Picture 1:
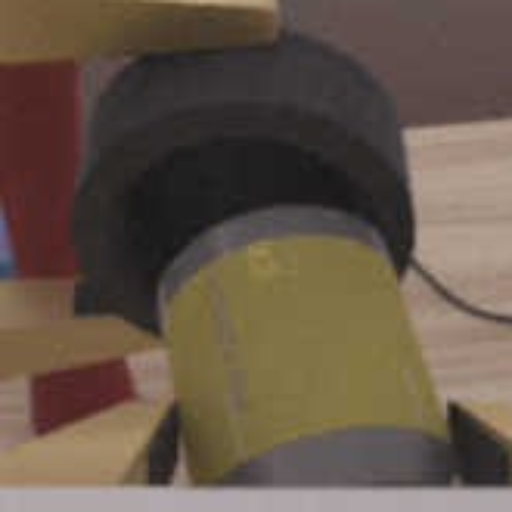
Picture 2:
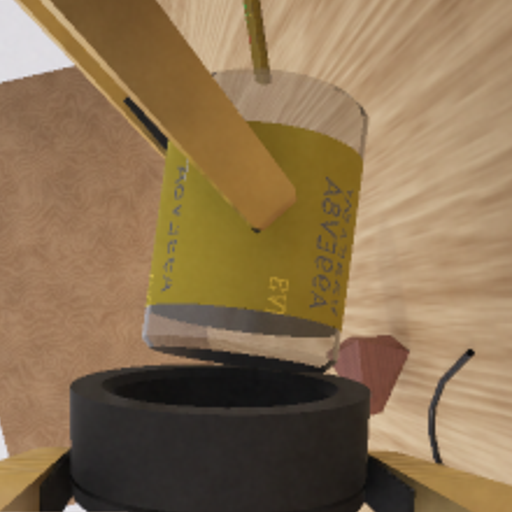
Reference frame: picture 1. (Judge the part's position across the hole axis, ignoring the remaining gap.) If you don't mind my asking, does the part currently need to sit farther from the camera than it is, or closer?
closer

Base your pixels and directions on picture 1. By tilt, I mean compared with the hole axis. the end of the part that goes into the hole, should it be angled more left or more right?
right

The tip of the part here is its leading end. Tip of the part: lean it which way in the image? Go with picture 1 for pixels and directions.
Right

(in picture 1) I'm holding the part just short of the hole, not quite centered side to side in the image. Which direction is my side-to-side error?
Rightward.

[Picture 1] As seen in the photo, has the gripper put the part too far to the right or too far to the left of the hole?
It has put it too far to the right.

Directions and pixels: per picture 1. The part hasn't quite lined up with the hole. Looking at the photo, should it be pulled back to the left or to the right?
It should be pulled back to the left.

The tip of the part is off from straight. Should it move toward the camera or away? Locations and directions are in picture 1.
away

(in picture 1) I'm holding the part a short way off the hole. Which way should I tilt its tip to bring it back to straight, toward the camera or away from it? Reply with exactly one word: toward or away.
away

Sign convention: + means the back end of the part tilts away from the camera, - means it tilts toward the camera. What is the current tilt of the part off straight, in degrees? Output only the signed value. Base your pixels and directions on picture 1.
+7
